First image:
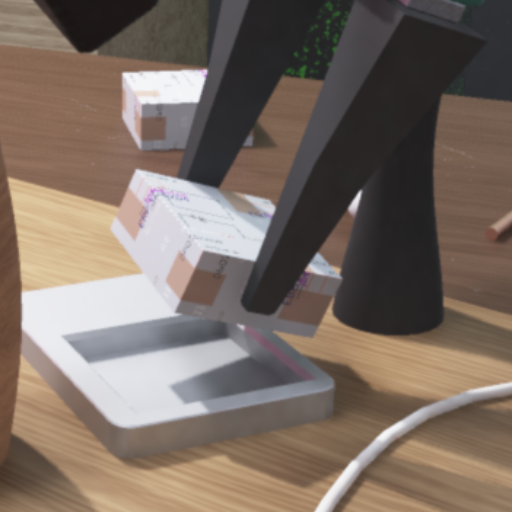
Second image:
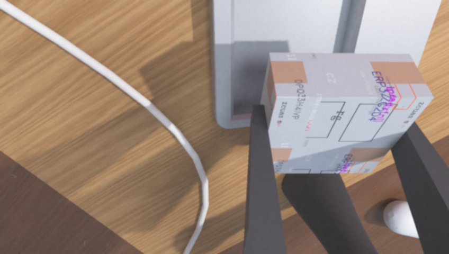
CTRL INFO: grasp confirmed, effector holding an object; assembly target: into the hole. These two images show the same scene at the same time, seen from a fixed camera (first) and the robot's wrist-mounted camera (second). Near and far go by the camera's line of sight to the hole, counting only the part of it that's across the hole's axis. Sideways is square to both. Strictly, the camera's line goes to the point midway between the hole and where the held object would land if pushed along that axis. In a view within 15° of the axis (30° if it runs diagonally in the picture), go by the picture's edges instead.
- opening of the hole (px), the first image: x=184, y=356
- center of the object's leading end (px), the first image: x=210, y=283
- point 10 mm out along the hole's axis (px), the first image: x=185, y=330
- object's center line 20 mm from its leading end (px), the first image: x=233, y=233
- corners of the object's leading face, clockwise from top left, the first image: x=110, y=229, x=242, y=256, x=312, y=338, x=174, y=313
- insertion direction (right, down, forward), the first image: [-0.01, 0.91, 0.42]
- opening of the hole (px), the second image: x=294, y=59
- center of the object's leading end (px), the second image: x=320, y=100
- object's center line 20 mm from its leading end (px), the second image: x=329, y=134
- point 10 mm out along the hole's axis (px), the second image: x=302, y=66
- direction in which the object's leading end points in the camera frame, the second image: [-0.02, -0.80, 0.59]
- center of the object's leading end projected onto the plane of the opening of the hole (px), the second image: x=301, y=78
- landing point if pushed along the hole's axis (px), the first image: x=208, y=345

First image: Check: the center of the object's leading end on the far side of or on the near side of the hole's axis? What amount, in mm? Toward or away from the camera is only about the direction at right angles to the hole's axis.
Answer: far side, 10.0 mm

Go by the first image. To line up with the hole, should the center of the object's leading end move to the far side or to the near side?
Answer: near side

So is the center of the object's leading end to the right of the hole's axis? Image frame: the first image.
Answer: yes

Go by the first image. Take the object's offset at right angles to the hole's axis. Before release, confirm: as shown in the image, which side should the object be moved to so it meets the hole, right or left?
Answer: Left

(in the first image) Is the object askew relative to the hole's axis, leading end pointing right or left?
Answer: left

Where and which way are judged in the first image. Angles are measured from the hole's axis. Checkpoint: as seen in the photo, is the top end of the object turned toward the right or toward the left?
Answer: right

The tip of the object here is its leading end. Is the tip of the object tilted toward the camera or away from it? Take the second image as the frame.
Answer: toward
